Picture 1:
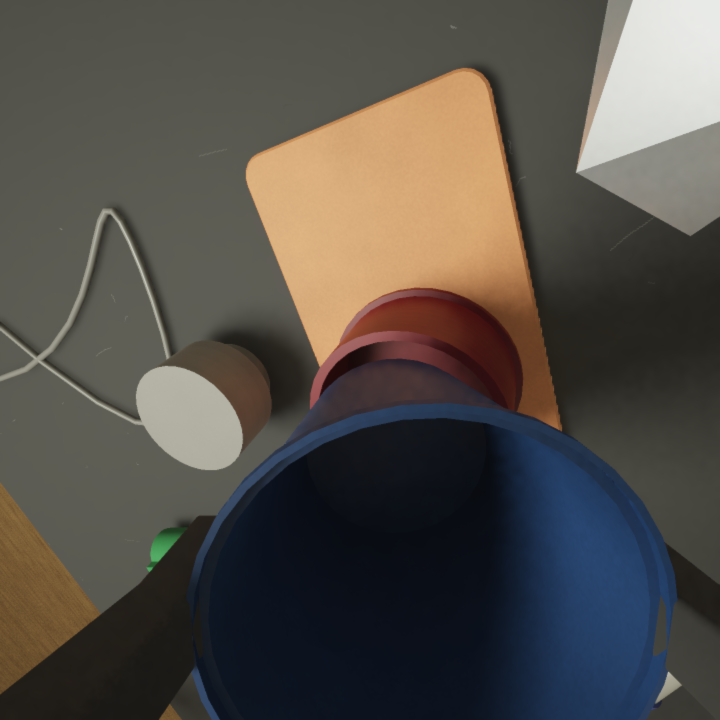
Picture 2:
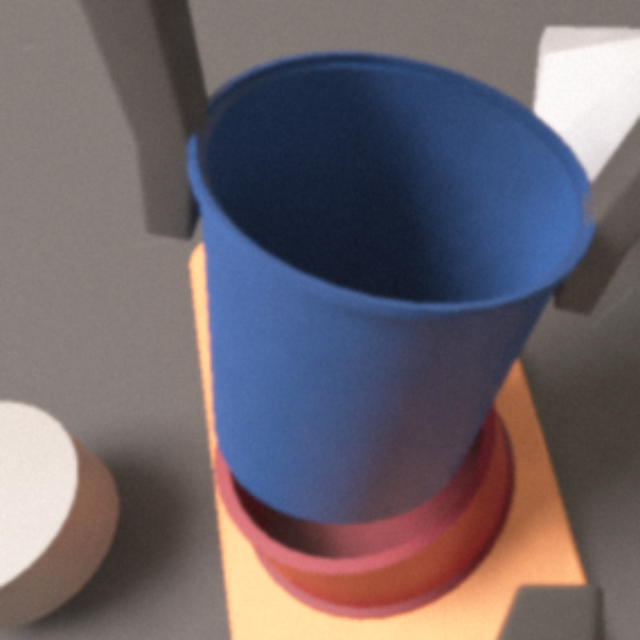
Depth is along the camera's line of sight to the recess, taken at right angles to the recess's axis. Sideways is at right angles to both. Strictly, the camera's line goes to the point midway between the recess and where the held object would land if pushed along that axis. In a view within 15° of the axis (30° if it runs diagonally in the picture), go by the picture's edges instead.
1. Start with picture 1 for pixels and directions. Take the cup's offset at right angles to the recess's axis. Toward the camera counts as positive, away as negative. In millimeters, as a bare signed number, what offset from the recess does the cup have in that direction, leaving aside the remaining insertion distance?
-0.8
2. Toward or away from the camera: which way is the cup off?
Away from the camera
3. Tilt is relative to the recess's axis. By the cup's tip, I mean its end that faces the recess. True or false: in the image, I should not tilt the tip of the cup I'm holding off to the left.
True
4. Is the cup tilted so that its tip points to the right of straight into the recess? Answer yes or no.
no
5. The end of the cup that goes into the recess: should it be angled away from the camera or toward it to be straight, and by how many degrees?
Toward the camera, 21°
